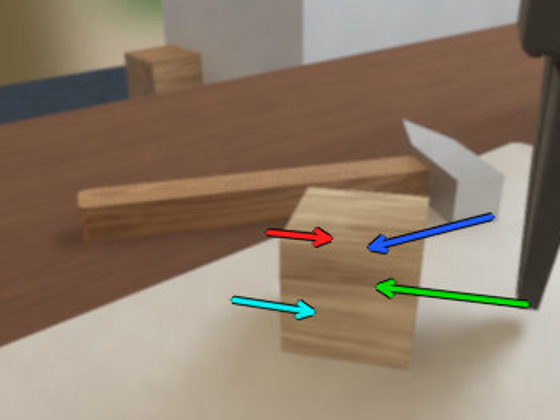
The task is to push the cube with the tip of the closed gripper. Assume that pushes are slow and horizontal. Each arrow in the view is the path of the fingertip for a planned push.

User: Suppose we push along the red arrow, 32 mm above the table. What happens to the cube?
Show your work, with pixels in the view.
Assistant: The push goes from (268, 232) to (328, 238).
In the view, it goes mostly right.
The center of mass is at (355, 274). Projected to the push's height, it's at (356, 264).
The push's line passes above the center of mass.
Pushing right, above the center of mass, turns it clockwise.
Answer: It slides, and turns clockwise by about 10° (seen from above).
